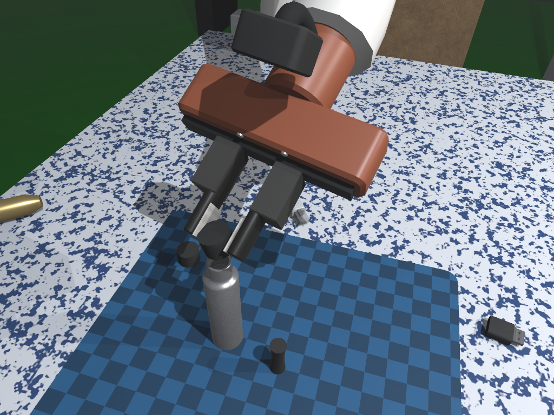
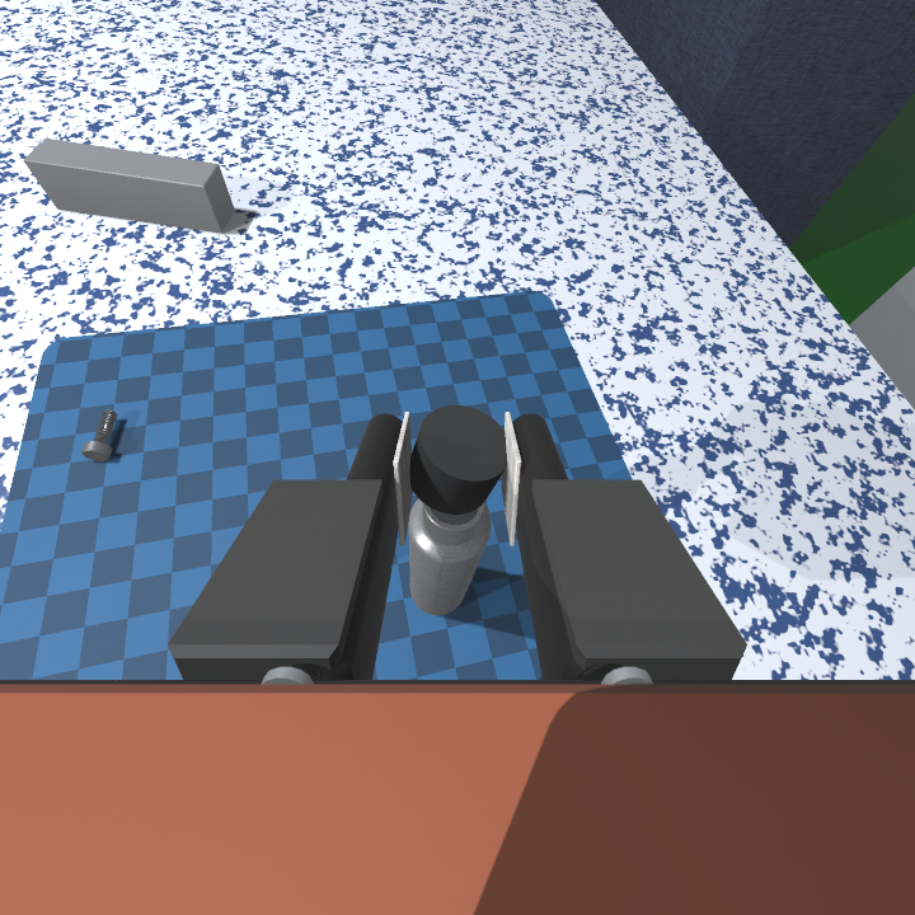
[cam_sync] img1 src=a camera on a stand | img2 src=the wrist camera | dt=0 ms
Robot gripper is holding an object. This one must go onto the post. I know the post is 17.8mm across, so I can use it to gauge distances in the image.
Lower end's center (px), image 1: (220, 247)
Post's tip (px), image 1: (218, 261)
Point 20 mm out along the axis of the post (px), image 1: (216, 241)
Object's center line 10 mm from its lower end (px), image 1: (215, 237)
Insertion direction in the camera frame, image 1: [-0.02, 0.73, 0.68]
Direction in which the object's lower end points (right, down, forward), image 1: [0.22, 0.70, 0.68]
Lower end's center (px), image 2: (449, 477)
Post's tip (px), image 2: (454, 500)
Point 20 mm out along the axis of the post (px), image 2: (460, 468)
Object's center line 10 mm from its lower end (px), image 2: (460, 454)
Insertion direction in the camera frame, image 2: [-0.08, 0.48, 0.87]
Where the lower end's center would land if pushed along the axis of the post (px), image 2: (445, 501)
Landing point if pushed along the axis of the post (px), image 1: (222, 262)
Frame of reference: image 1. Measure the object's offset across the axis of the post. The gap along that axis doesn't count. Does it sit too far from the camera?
No.
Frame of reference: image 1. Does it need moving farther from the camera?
Yes.
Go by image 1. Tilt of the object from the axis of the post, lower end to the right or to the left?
Right
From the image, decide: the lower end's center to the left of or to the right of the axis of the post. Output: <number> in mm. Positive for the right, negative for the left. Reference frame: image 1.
2
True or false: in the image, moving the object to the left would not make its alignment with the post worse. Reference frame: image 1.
True
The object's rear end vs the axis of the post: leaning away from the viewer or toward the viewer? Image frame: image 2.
Away
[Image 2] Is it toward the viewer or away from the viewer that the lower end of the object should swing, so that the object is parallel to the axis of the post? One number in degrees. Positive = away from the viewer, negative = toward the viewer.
9.4
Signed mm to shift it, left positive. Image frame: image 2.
-3 mm
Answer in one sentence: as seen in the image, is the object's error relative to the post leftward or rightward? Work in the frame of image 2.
Its error is leftward.
